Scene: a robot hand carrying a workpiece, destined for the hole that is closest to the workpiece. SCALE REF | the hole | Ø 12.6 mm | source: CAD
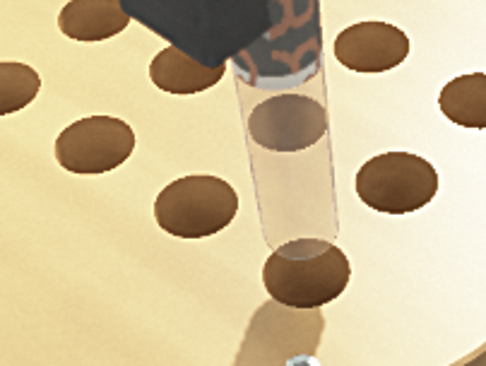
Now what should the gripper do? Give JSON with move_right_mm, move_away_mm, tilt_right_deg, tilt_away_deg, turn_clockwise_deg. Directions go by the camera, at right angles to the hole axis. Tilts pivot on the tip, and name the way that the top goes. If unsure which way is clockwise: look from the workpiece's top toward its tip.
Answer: {"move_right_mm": 0.0, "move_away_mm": 0.0, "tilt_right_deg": 0, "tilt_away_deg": 0, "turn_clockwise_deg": 0}
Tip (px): (301, 232)
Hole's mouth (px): (306, 272)
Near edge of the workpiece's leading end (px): (304, 259)
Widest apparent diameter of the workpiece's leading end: 69 px
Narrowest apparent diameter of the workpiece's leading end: 52 px
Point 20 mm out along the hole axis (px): (292, 170)
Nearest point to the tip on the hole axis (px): (301, 233)
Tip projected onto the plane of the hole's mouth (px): (306, 272)
